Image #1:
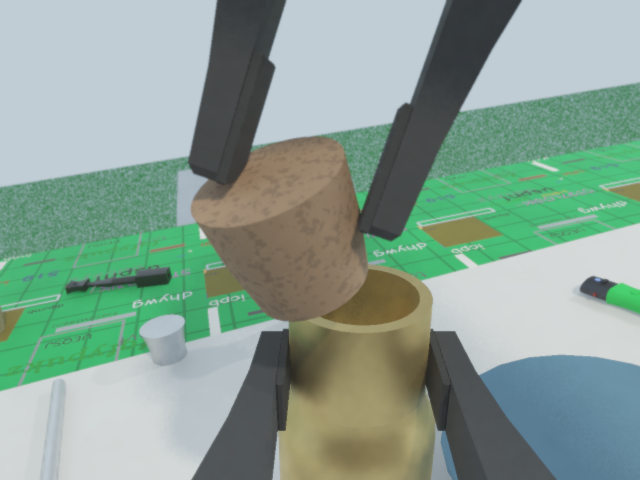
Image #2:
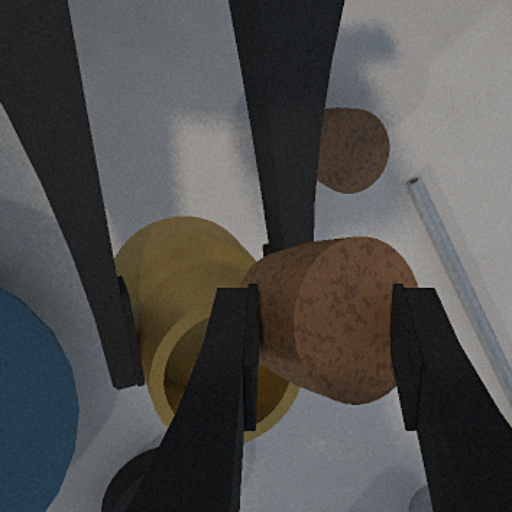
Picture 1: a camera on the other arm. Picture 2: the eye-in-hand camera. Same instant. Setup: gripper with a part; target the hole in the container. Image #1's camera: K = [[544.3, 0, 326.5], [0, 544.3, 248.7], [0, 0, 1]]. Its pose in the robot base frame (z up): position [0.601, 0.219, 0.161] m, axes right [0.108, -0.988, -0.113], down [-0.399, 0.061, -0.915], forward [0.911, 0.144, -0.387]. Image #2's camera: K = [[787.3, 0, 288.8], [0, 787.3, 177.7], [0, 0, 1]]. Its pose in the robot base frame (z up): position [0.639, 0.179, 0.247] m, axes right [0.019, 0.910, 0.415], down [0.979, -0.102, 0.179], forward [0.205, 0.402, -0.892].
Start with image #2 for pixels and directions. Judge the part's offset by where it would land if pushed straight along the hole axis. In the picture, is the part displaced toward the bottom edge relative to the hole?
No
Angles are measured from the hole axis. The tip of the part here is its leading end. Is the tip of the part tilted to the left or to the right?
The tip is tilted to the left.
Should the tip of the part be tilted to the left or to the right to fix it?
The tip should be tilted to the right.
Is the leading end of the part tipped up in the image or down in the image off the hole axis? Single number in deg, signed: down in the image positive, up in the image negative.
13
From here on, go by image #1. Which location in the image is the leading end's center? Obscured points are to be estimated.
(312, 279)
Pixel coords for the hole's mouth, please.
(359, 294)
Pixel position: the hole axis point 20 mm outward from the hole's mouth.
(362, 212)
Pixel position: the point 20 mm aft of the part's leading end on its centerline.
(274, 195)
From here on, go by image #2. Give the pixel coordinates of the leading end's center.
(284, 309)
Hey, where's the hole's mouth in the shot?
(229, 374)
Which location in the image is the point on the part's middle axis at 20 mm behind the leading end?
(348, 317)
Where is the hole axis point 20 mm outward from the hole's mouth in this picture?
(254, 419)
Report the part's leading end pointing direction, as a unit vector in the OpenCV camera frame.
[-0.57, 0.07, 0.82]
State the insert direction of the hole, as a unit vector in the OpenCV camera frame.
[-0.31, -0.19, 0.93]
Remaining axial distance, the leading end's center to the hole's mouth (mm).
12.0 mm
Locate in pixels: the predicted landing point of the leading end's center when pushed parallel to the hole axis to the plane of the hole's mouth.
(267, 290)
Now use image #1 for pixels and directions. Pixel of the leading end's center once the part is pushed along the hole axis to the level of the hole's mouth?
(312, 332)
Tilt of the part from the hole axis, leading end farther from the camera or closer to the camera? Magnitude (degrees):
Farther, 12°
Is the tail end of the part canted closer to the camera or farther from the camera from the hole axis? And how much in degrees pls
Closer, 12°
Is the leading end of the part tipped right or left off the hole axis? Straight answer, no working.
Right
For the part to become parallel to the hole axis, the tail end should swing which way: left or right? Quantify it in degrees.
Right, 18°
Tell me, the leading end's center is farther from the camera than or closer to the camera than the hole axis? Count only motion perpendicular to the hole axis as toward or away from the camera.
Closer
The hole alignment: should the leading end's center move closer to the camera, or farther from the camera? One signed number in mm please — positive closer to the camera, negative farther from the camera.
-16.7
